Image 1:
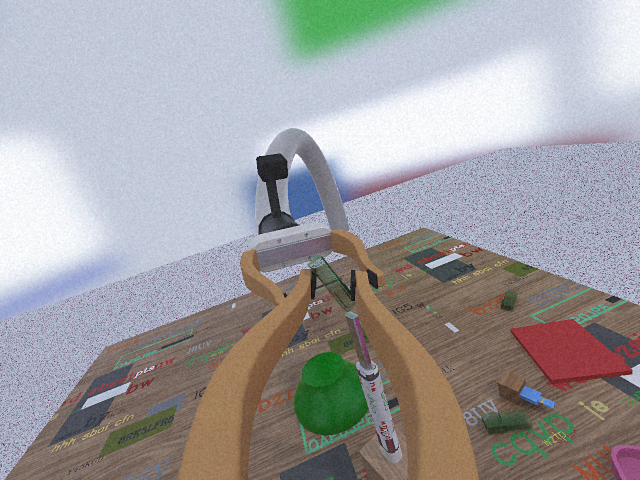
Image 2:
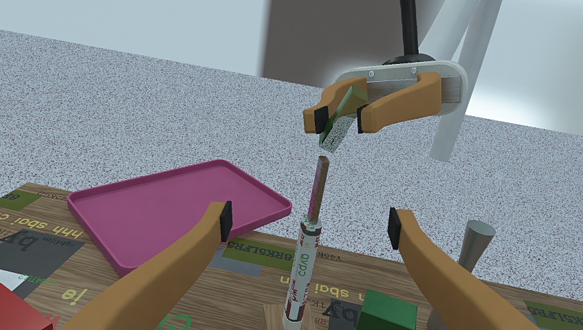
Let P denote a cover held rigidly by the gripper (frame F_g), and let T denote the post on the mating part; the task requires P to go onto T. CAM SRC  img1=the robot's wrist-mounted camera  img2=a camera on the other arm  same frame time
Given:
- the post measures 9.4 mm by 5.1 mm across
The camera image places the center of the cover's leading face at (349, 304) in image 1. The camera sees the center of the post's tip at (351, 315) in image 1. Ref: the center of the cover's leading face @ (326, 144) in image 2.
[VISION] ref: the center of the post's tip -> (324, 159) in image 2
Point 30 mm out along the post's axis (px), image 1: (339, 275)
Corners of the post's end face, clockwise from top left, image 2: (318, 155), (326, 156), (330, 162), (322, 162)
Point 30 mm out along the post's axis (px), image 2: (334, 109)
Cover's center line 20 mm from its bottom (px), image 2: (343, 116)
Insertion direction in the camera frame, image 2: [-0.15, 0.90, 0.41]
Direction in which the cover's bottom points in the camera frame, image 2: [-0.43, 0.72, 0.55]
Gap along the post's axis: 8.9 mm
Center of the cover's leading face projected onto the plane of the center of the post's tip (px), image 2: (323, 158)
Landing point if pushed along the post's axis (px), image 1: (353, 316)
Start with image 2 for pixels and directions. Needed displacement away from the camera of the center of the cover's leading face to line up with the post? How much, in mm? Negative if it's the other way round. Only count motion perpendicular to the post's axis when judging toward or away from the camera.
-1.6
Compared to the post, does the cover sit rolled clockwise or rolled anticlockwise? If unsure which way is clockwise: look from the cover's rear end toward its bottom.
Clockwise
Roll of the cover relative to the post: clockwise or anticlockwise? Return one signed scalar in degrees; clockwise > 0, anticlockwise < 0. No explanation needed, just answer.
13
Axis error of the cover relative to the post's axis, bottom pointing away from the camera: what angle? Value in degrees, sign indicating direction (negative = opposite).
9
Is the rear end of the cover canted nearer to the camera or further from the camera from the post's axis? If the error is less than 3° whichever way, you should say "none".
Nearer
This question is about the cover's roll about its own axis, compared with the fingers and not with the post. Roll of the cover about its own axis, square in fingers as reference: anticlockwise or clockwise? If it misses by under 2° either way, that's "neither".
Anticlockwise
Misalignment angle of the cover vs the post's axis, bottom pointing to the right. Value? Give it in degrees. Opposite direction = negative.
-19
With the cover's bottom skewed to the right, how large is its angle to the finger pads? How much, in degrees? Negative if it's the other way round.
-38
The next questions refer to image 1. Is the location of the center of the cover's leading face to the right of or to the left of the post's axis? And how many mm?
0.9 mm right
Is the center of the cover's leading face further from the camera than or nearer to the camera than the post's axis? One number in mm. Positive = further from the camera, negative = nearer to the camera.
-1.4
